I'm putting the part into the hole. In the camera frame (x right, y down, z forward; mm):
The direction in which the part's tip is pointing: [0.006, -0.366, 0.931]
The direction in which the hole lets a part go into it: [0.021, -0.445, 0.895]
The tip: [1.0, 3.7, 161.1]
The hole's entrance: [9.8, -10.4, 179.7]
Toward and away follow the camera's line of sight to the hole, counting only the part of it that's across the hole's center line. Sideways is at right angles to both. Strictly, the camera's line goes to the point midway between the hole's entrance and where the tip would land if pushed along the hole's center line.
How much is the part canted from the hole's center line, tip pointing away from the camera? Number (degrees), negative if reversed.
4.9
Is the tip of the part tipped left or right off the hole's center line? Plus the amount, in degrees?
1.0 deg left
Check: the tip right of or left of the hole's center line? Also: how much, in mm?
8.5 mm left
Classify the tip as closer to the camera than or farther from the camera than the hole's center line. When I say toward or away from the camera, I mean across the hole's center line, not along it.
Farther
